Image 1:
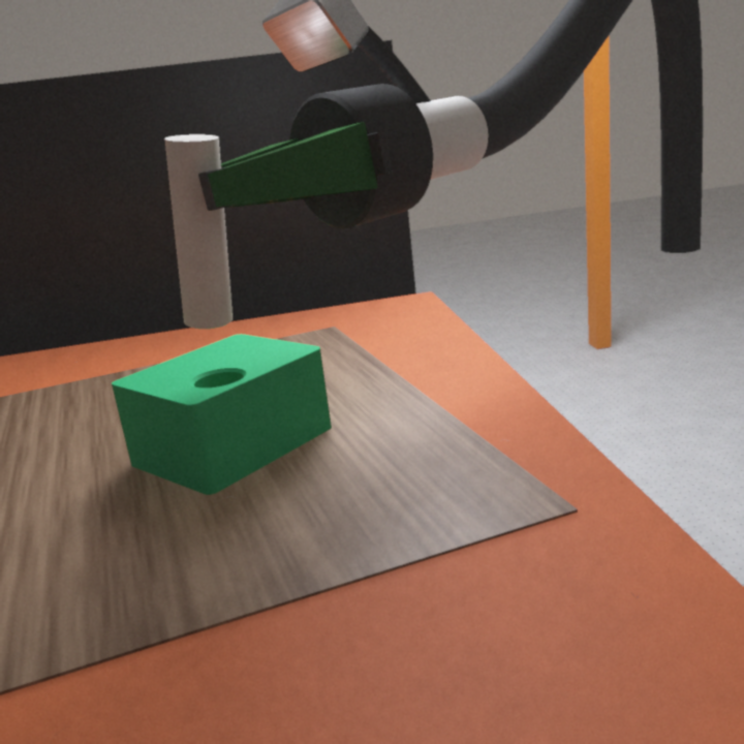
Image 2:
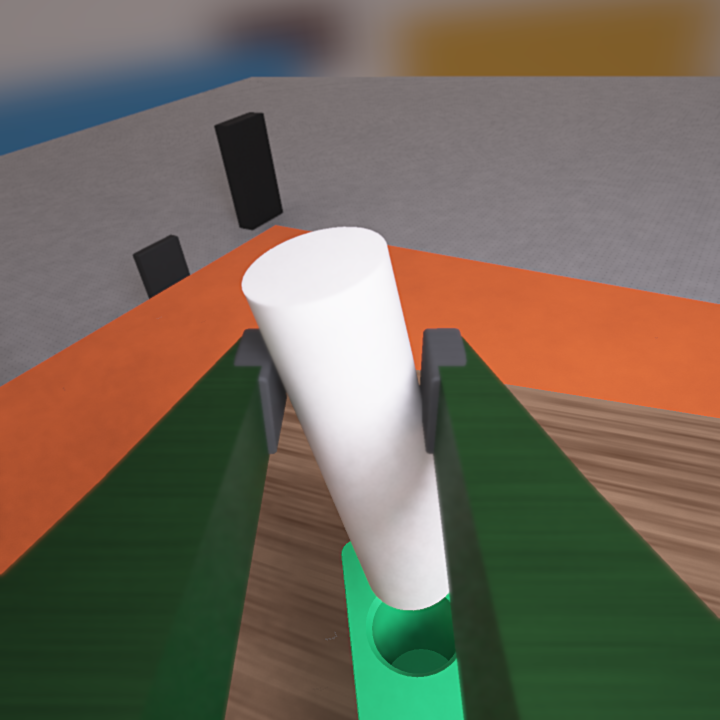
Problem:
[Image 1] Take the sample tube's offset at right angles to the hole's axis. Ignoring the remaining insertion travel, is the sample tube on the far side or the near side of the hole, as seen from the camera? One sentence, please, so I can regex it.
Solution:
It is on the far side.
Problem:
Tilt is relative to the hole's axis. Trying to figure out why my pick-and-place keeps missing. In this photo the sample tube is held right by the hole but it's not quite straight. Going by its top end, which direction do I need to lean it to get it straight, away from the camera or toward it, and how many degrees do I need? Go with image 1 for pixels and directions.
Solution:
Away from the camera, 5°
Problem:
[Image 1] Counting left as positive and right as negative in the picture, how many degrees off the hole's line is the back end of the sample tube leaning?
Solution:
-5°
